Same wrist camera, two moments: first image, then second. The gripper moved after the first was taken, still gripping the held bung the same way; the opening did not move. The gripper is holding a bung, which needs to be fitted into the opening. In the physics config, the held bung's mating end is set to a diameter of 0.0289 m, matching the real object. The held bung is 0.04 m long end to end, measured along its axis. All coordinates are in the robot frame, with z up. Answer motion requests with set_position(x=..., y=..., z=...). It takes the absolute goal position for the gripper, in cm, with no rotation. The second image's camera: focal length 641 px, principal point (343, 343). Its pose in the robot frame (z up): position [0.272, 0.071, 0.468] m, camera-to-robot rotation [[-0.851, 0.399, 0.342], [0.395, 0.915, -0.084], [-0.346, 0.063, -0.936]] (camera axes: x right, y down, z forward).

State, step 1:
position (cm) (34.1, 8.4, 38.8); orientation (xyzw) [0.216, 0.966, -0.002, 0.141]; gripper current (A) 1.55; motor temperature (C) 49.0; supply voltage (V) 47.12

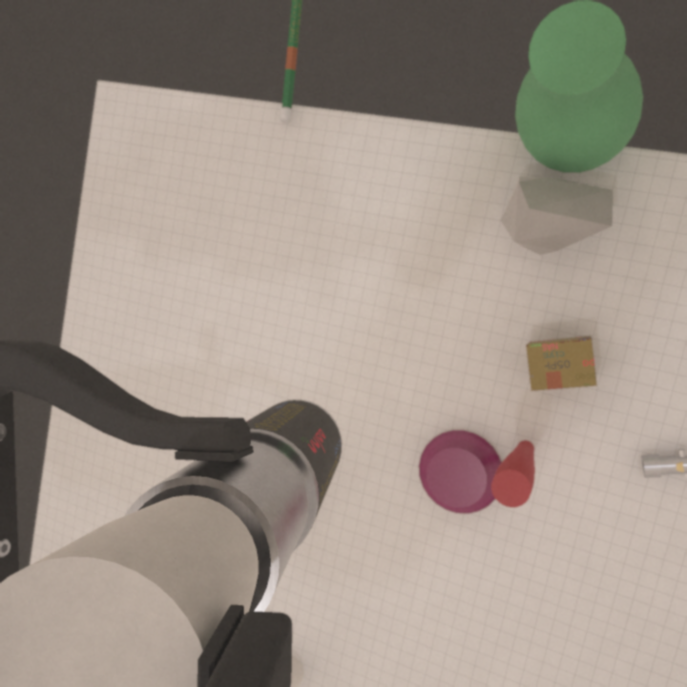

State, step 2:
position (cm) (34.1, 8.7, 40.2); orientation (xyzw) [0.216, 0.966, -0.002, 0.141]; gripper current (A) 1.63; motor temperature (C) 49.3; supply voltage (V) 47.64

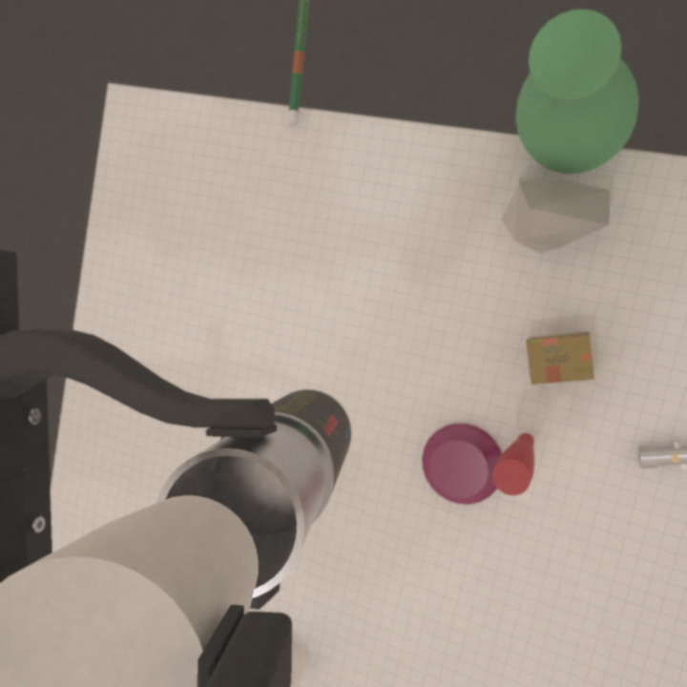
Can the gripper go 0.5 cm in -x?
set_position(x=33.6, y=8.7, z=40.2)
